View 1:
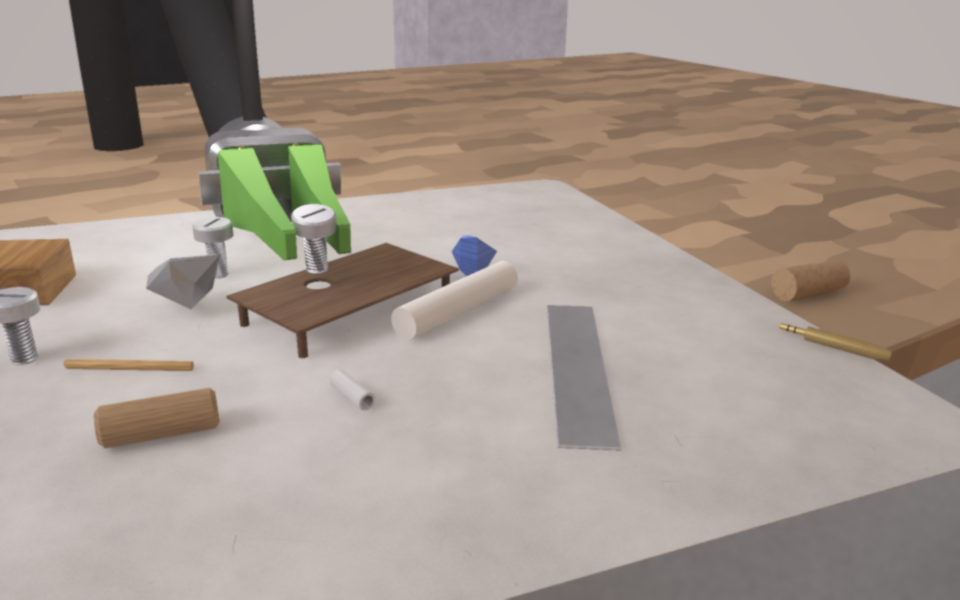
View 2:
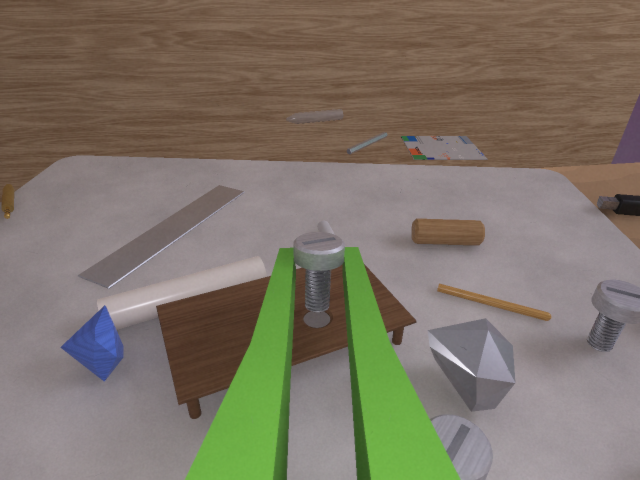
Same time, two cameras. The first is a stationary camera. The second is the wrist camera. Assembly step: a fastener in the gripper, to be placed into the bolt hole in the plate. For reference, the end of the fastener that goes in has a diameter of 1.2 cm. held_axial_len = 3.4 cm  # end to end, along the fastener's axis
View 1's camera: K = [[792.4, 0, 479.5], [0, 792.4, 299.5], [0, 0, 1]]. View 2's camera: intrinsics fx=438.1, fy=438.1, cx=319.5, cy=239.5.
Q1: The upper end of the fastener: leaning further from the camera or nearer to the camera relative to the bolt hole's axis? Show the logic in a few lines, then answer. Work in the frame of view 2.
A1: Leading end at (317, 306)
30 mm back along its center line: (319, 248)
If it were straight, that would be at (318, 253)
The difference has a component of 6.2 px further from the camera
At about 1.29 px/mm, that's 6.2 / 1.29 = 4.8 mm
Its upper end leans asin(4.8 / 30) = 9° that way, so its leading end points nearer to the camera
Answer: further

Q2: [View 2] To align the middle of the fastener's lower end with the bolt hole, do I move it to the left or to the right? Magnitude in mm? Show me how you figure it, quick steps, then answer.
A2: Leading end at (317, 306), bolt hole at (316, 316)
Gap along the axis ≈ 7.8 mm
Pushed straight in, it lands at (316, 318)
Its miss has a component of 0.1 px to the right
Scale that way ≈ 2.07 px/mm
Offset = 0.1 / 2.07 = 0.0 mm
Answer: 0.0 mm
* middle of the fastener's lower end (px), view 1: (316, 269)
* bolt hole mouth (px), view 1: (318, 283)
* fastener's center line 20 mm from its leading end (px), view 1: (315, 236)
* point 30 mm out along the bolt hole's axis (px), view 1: (314, 230)
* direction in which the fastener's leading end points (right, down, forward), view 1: [-0.07, 0.84, 0.54]
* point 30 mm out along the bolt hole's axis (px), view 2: (317, 266)
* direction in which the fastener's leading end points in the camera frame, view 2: [-0.03, 0.91, 0.41]
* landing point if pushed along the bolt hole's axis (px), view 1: (317, 282)
